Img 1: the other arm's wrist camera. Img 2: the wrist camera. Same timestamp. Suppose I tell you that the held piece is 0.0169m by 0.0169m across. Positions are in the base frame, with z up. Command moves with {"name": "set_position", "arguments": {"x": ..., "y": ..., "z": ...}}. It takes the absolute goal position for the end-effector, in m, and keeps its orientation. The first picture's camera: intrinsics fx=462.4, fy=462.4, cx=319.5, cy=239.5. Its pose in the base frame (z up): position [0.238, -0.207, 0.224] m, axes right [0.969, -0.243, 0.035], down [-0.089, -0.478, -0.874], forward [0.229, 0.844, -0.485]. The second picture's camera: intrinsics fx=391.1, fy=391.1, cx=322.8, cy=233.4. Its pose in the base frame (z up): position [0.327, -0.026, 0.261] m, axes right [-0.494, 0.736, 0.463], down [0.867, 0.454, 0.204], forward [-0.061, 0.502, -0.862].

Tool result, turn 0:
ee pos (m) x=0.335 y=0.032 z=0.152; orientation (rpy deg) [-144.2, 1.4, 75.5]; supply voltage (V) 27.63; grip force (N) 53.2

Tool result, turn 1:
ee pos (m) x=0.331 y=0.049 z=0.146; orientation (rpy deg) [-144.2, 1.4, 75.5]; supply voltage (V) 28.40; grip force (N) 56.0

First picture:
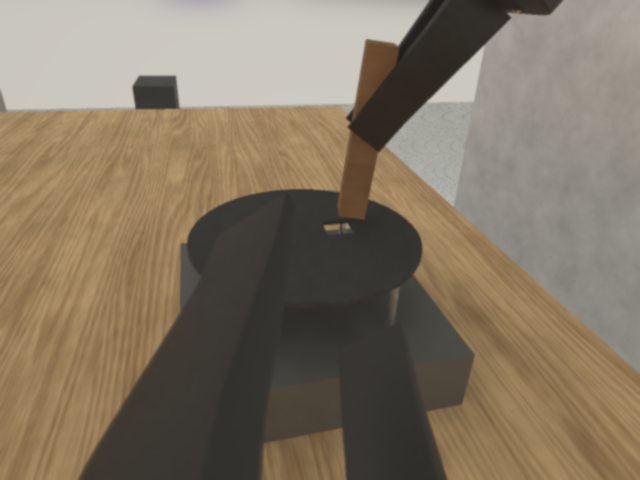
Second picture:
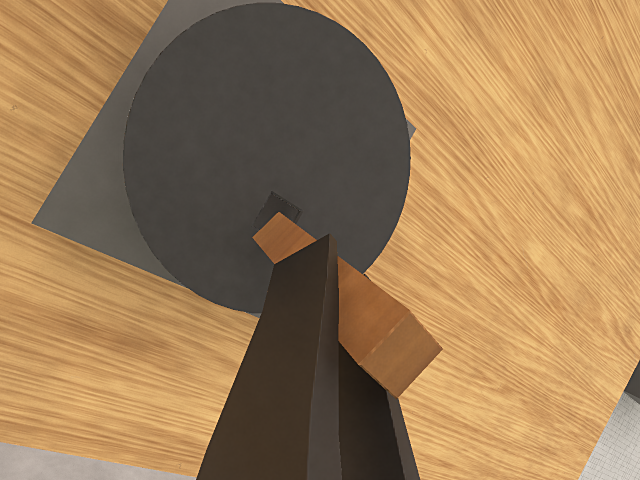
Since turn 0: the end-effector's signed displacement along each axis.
x=-0.004 y=0.017 z=-0.006
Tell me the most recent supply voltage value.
28.40 V
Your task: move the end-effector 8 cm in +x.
{"name": "set_position", "arguments": {"x": 0.411, "y": 0.049, "z": 0.146}}
